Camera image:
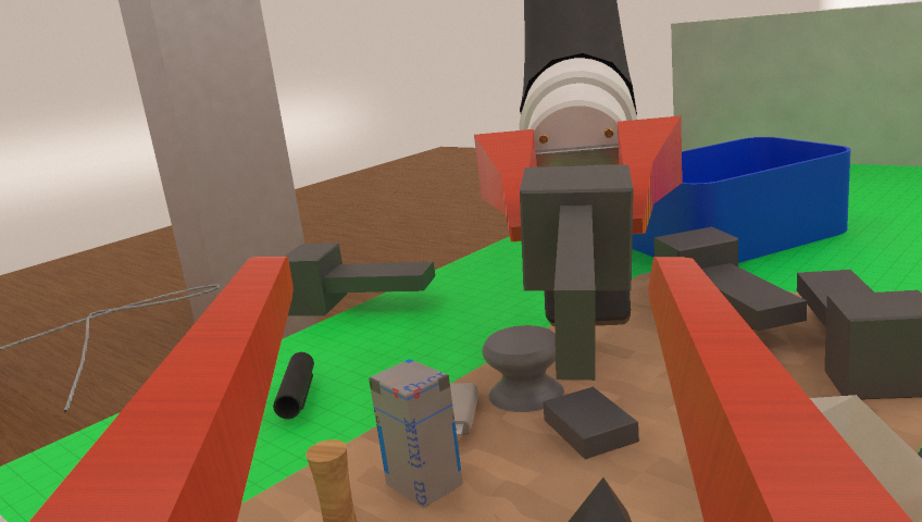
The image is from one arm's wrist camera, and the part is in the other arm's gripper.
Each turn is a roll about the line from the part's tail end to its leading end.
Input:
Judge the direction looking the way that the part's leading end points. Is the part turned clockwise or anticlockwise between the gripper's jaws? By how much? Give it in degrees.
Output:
3.3° anticlockwise
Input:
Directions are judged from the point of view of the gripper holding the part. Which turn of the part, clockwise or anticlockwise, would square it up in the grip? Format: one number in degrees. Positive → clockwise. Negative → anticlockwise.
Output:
3.3
